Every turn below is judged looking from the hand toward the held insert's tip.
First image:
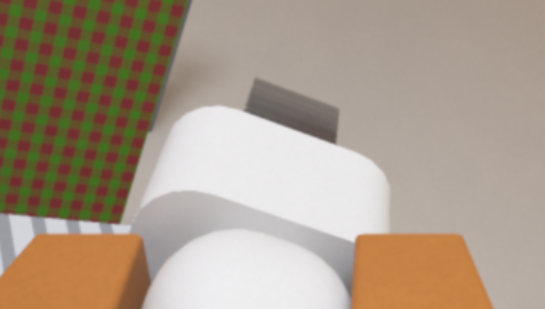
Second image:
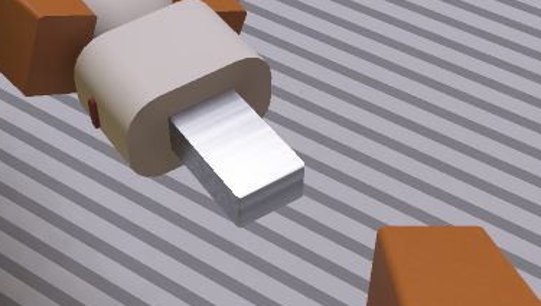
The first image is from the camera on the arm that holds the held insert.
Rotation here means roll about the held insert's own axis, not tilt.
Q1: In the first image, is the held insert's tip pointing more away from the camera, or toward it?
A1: away
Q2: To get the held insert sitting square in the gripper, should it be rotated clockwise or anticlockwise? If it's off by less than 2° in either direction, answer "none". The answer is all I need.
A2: anticlockwise
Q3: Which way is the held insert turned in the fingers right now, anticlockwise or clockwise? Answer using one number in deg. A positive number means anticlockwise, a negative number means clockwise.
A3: -22.6
